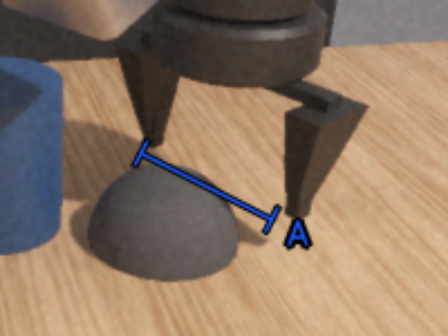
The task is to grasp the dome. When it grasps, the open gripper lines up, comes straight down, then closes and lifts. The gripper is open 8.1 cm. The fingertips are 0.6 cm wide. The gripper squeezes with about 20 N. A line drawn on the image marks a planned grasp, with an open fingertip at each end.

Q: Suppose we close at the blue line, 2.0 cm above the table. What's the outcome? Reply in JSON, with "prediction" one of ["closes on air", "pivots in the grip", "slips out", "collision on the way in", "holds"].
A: {"prediction": "slips out"}
